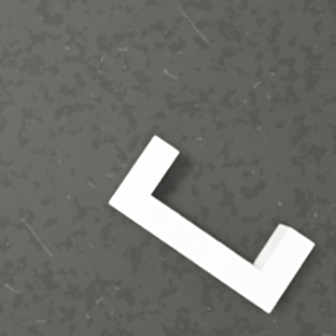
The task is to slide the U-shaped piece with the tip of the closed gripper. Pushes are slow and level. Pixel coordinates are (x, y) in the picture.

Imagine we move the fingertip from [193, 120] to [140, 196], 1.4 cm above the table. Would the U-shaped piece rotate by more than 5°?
Yes
